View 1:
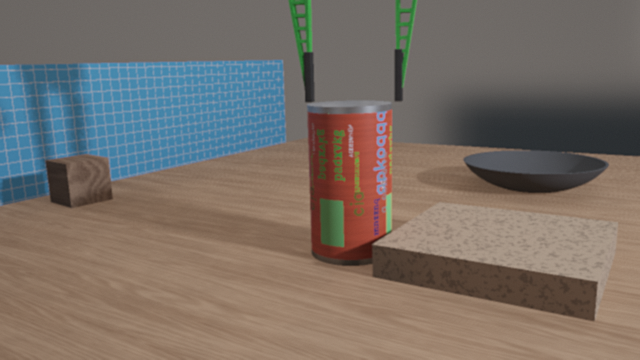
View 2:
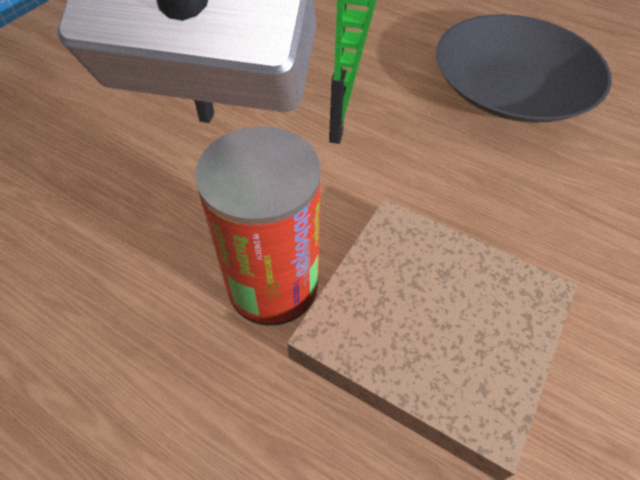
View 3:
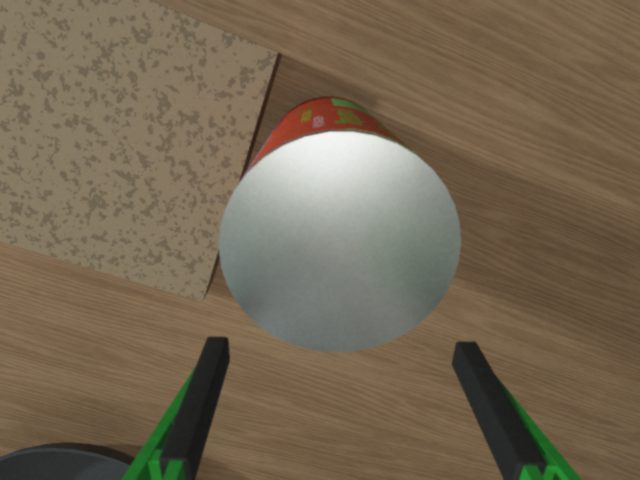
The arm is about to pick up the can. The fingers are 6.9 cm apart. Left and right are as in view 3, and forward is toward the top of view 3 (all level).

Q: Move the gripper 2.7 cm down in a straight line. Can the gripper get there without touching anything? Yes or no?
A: Yes
